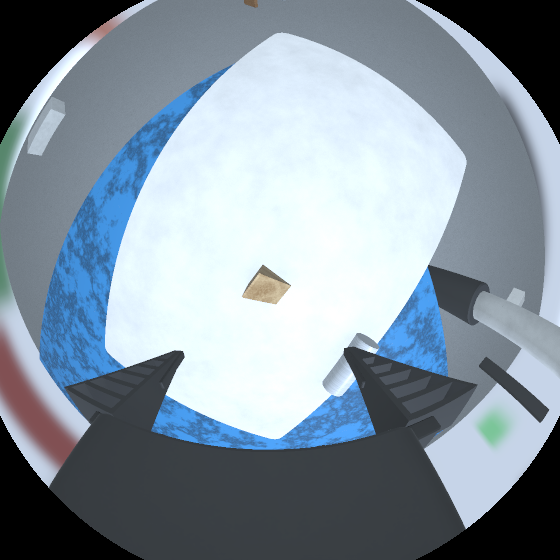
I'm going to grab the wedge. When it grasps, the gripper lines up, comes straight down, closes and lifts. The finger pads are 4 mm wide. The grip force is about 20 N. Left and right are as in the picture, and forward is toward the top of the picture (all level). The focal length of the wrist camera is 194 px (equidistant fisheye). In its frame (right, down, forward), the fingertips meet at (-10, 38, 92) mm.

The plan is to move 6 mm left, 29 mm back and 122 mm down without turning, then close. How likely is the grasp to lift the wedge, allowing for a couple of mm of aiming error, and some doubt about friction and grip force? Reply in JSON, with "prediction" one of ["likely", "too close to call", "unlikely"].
{"prediction": "unlikely"}

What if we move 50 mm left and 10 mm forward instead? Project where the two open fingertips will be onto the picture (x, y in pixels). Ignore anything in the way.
(116, 329) and (244, 336)

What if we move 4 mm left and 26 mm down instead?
(194, 331) and (325, 328)

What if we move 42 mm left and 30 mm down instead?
(152, 324) and (264, 326)

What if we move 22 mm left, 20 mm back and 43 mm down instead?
(186, 341) and (293, 341)
